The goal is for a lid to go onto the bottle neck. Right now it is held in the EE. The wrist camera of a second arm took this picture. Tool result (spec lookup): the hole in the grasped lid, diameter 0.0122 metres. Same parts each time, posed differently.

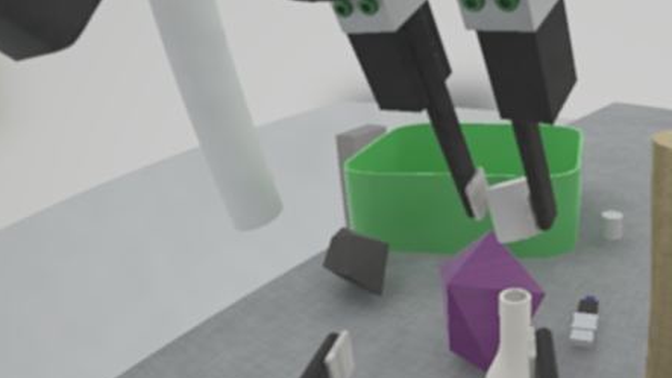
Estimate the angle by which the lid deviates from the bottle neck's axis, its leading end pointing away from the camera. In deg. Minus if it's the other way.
-14

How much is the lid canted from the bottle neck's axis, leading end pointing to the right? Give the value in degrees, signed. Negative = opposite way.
15

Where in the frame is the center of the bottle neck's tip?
(514, 295)

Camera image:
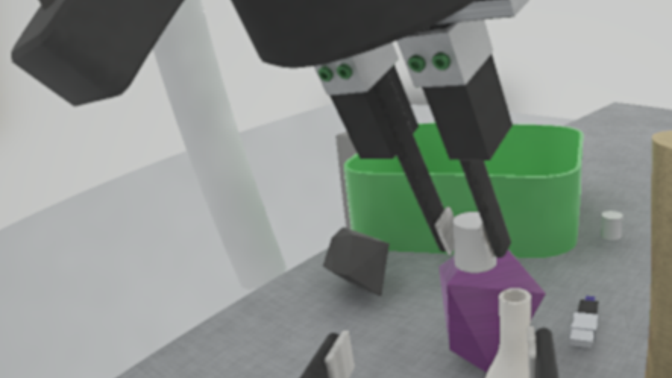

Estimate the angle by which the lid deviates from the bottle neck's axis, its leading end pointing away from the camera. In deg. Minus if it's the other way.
1

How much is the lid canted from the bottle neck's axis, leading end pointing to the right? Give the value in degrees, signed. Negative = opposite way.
-1

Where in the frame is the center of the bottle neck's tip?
(514, 295)
